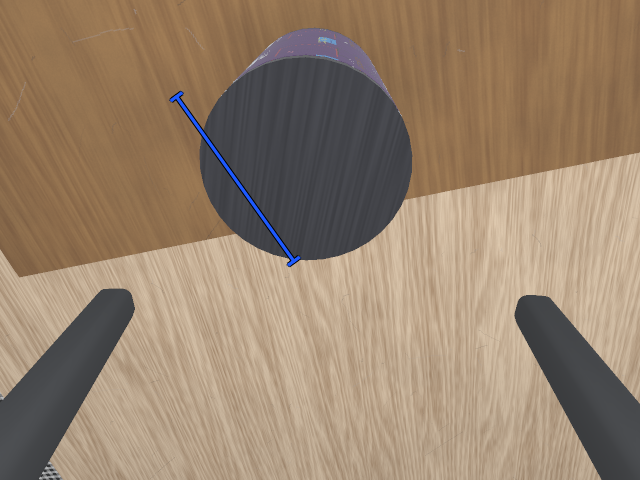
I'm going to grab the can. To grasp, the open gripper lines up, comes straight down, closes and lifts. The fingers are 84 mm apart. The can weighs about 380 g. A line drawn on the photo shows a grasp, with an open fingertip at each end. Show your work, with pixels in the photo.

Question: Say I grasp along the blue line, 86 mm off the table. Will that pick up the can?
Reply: Open fingertips: [176, 96] and [293, 261]
Way in: clear.
The fingers overlap it by 24 mm from their tips.
They meet a corner or a slope.
That's too steep for friction to hold.
Answer: No.
